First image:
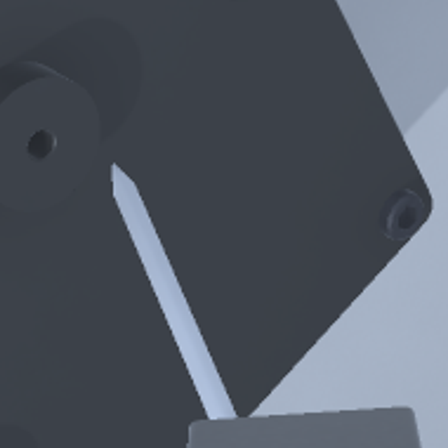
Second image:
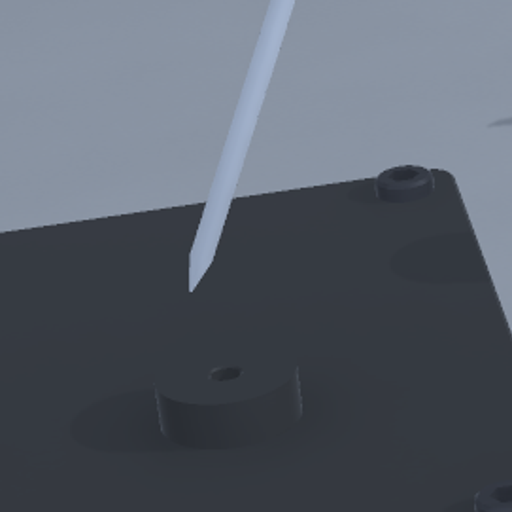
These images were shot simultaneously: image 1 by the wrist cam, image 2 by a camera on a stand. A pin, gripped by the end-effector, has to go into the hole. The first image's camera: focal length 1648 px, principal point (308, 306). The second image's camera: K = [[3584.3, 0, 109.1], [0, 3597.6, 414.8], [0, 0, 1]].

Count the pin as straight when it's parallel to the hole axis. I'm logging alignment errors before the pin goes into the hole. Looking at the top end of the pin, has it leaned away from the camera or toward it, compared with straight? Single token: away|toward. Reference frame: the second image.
away

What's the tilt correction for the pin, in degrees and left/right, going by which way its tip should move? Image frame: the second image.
25° right

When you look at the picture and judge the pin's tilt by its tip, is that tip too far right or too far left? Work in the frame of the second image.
The tip is too far left.

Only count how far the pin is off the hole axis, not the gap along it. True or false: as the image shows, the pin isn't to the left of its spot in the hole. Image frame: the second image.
False

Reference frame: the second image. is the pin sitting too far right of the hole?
no

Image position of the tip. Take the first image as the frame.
(113, 165)

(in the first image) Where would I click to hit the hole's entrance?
(41, 145)

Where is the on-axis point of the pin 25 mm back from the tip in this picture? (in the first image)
(205, 377)

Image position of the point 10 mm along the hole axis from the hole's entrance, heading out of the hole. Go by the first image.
(105, 182)

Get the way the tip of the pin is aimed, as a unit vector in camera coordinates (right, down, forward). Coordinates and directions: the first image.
[-0.37, -0.73, 0.57]

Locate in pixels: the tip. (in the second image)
(190, 291)

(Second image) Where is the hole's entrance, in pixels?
(225, 373)

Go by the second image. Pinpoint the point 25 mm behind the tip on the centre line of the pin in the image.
(273, 28)

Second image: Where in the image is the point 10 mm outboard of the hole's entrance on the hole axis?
(211, 272)

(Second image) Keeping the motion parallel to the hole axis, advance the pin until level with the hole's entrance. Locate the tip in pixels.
(201, 372)

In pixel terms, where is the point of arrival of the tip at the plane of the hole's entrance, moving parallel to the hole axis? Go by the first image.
(62, 136)
